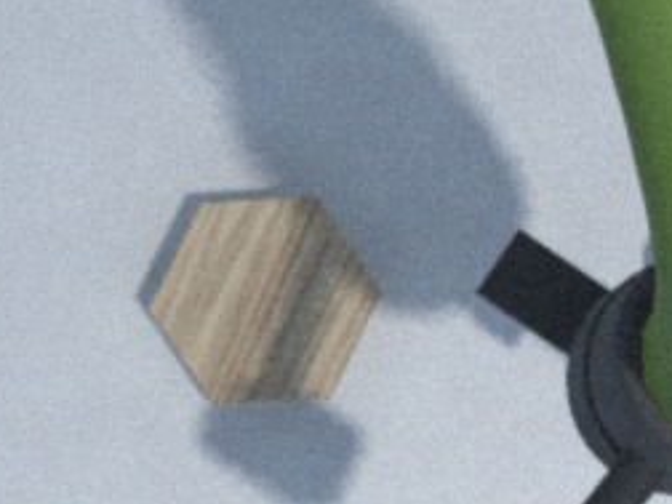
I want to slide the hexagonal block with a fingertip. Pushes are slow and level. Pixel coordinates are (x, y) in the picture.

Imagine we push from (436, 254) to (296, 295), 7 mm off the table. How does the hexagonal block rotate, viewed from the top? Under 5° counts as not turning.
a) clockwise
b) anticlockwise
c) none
c
